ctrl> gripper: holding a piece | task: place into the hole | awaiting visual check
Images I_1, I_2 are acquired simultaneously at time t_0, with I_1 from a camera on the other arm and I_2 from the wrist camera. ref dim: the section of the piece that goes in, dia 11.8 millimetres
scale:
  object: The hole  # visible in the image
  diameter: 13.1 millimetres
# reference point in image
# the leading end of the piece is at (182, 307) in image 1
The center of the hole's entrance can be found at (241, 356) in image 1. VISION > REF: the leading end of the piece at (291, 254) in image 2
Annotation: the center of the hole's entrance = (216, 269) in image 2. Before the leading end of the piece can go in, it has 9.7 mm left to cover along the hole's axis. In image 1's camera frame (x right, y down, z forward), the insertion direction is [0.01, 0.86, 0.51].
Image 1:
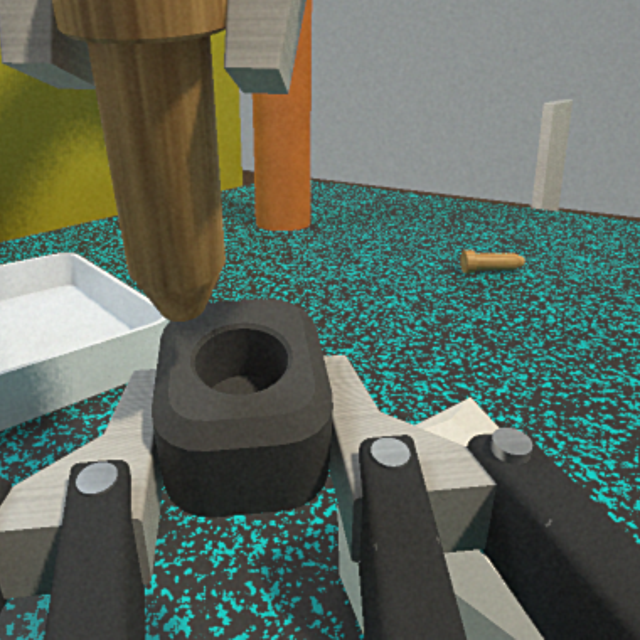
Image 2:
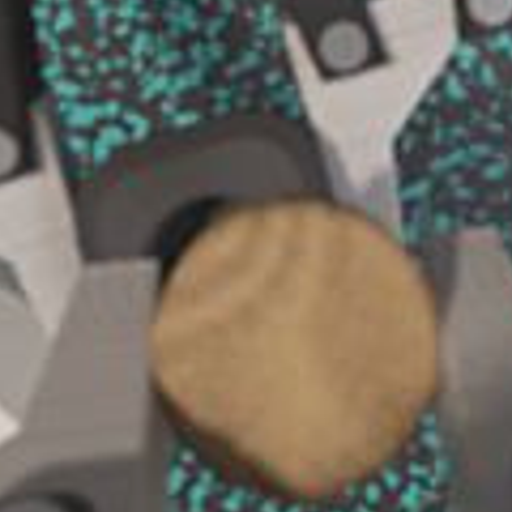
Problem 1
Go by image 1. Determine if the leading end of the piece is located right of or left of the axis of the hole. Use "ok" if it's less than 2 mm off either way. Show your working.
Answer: Tip at (182, 307), hole at (241, 356)
Gap along the axis ≈ 9.7 mm
Pushed straight in, it lands at (189, 362)
Its miss has a component of 52.5 px left
Scale that way ≈ 7.27 px/mm
Offset = 52.5 / 7.27 = 7.2 mm
Final answer: Left
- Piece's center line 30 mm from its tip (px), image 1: (153, 70)
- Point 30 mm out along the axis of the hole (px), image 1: (230, 155)
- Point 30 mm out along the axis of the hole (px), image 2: (197, 332)
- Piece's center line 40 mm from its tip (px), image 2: (298, 350)
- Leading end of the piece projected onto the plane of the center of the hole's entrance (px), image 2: (290, 239)
